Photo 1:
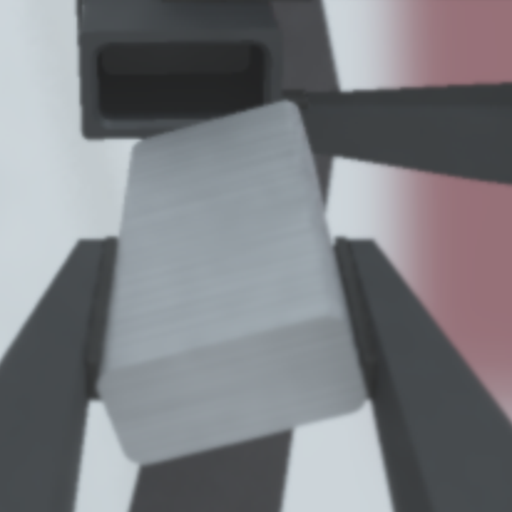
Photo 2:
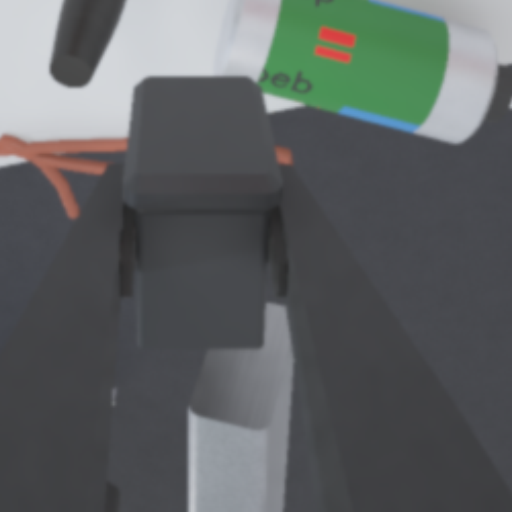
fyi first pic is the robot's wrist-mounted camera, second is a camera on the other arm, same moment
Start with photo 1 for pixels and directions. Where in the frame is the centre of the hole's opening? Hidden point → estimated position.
[181, 85]

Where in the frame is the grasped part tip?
[222, 156]

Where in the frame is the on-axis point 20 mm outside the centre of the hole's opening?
[188, 138]

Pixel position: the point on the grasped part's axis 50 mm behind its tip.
[231, 362]

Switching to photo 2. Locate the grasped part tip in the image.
[246, 357]

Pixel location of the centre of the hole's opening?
[198, 278]

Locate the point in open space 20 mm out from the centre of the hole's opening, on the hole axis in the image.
[197, 378]

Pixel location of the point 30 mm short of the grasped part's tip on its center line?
[240, 489]

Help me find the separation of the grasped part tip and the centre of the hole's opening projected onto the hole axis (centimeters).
1.1 cm

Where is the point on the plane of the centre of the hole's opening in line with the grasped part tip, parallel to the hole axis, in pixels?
[248, 301]

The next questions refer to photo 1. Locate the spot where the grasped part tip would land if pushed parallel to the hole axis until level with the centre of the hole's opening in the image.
[216, 127]

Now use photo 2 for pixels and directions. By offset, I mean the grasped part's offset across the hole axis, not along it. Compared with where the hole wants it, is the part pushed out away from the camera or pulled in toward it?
Pulled in

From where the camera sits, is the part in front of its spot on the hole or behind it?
in front

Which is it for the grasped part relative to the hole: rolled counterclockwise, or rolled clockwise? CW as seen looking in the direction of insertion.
Counterclockwise

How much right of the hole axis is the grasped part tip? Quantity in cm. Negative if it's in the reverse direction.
0.8

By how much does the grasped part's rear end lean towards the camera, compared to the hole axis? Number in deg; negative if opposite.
-4

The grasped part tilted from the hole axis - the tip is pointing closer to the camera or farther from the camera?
Closer

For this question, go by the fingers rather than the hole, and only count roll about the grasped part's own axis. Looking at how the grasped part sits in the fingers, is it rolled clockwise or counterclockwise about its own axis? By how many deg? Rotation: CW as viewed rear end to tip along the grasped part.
Counterclockwise, 17°
